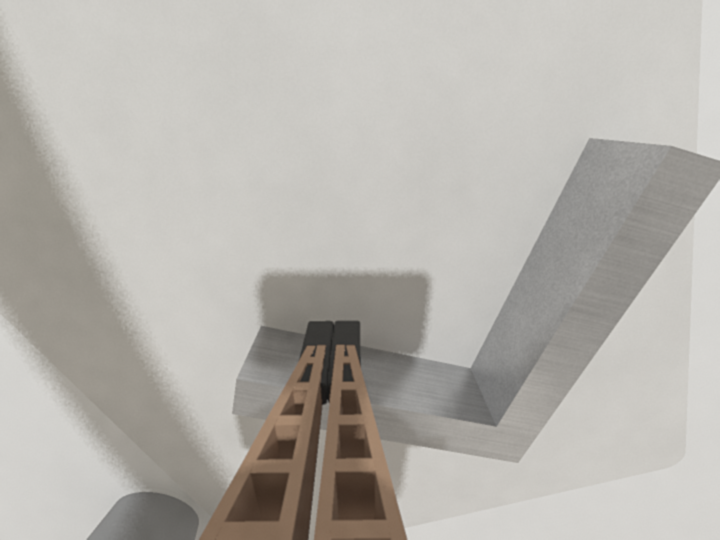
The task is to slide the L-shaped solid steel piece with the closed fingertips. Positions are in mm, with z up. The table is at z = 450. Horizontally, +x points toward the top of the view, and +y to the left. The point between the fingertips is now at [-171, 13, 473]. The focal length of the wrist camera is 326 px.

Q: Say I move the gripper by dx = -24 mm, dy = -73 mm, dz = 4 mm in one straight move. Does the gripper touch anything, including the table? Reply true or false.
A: true

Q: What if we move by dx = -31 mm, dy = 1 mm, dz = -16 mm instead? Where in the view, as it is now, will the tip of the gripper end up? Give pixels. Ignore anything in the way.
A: [336, 364]

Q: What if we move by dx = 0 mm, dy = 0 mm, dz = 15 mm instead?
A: [331, 356]

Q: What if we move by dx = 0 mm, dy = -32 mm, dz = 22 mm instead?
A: [431, 369]

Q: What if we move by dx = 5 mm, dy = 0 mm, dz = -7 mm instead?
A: [335, 308]

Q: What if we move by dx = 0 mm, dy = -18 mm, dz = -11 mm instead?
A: [381, 313]
